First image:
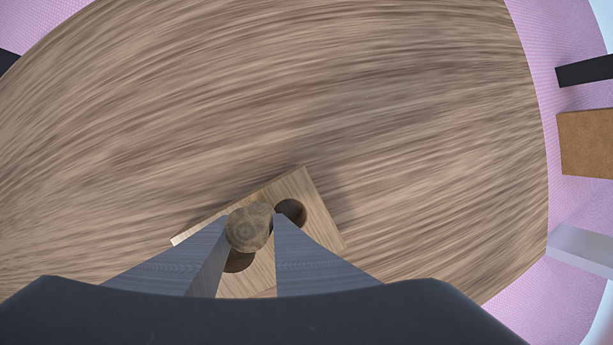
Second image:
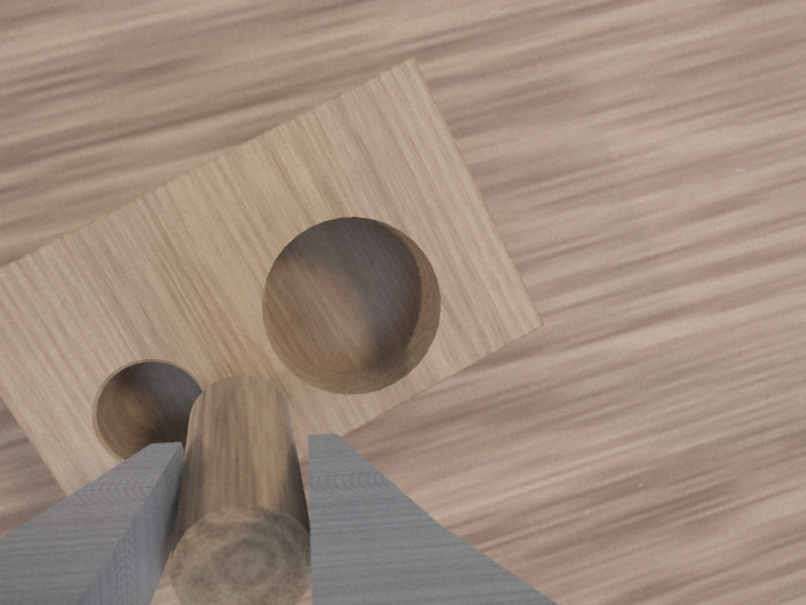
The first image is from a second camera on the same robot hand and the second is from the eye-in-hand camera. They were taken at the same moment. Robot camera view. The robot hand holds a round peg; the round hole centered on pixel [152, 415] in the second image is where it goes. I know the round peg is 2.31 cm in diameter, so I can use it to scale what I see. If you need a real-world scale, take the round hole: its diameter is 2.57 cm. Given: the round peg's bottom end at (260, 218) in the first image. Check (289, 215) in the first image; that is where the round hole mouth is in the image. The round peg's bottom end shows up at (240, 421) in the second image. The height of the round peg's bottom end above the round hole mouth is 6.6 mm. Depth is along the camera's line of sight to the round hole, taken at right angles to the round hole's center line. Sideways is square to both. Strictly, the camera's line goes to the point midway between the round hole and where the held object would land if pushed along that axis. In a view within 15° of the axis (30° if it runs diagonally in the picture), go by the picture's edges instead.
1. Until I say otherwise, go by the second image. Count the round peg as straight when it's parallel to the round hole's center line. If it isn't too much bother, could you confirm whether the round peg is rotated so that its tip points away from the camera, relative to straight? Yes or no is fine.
No

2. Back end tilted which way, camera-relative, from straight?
Away from the camera.

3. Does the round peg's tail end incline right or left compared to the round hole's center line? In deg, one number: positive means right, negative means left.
7

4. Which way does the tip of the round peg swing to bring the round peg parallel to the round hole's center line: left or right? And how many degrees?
7 degrees right
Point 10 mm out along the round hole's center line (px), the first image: (290, 219)
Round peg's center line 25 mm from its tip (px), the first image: (255, 222)
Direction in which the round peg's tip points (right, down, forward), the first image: [-0.04, 0.08, 1.00]
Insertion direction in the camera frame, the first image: [-0.12, -0.06, 0.99]
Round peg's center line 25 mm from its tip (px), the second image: (242, 473)
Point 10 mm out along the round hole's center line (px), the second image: (143, 427)
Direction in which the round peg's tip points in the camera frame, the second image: [-0.22, -0.27, 0.94]
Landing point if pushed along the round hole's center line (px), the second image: (242, 414)
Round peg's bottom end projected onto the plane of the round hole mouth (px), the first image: (261, 215)

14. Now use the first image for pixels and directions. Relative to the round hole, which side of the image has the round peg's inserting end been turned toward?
Right

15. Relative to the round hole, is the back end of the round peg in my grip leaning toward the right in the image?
No
